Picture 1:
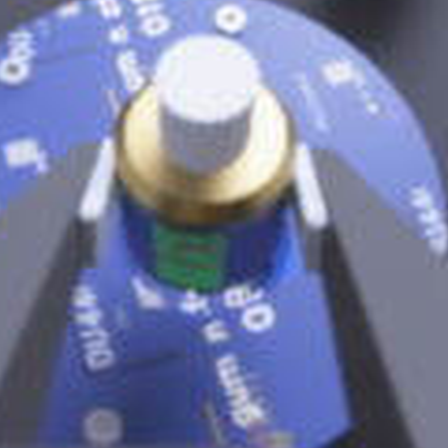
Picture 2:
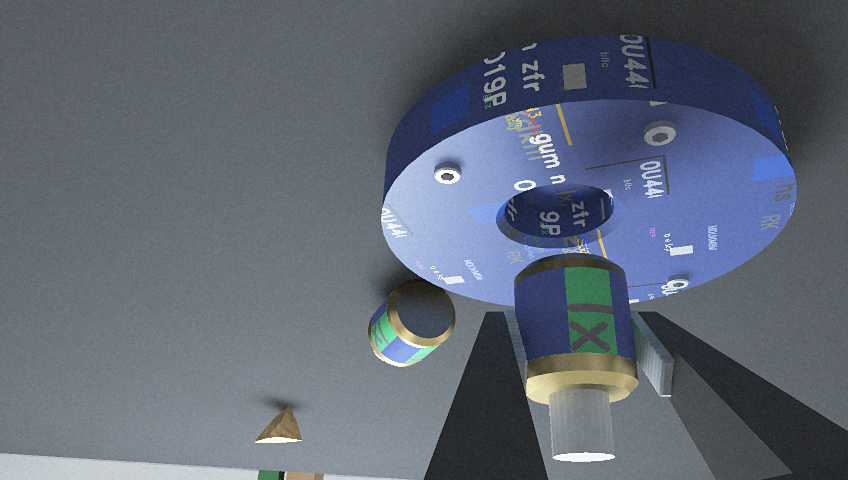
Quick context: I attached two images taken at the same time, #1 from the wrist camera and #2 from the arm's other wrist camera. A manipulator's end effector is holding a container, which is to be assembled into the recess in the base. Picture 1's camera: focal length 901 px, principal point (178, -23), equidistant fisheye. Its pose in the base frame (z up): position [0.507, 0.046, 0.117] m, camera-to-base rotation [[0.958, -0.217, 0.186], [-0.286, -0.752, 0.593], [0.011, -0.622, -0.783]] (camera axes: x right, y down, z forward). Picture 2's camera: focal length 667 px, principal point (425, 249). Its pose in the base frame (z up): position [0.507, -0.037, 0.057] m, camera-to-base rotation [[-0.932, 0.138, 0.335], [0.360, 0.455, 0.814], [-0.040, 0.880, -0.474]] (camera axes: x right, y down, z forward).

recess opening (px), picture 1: (203, 238)
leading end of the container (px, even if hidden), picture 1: (202, 226)
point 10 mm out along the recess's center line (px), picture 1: (205, 215)
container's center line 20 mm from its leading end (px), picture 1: (204, 160)
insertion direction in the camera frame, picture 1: [-0.01, 0.62, 0.78]
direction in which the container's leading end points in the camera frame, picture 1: [0.01, 0.67, 0.75]
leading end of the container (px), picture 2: (568, 271)
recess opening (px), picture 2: (558, 218)
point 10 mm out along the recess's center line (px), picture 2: (561, 256)
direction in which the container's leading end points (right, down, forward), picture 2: [0.02, -0.91, 0.42]
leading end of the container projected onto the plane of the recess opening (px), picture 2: (563, 208)
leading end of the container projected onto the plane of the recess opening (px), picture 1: (199, 263)
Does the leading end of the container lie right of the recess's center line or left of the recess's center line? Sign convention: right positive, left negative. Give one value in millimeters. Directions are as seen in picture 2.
1.3
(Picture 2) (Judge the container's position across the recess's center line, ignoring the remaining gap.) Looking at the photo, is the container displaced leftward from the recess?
No
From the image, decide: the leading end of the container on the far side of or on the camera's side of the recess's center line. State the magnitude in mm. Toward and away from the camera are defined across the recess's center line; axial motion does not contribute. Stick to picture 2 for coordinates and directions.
4.4 mm to the camera's side
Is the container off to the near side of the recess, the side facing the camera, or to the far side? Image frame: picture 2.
near
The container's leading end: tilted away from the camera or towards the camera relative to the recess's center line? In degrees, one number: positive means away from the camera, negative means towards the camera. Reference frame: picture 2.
-3
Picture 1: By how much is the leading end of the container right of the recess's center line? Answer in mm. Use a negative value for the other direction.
-0.3
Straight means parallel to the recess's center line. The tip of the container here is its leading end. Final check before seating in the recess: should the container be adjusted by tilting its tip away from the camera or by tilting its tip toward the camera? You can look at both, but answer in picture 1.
It should be adjusted by tilting its tip 3° away from the camera.
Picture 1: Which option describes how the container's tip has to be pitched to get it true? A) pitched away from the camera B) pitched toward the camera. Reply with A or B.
A
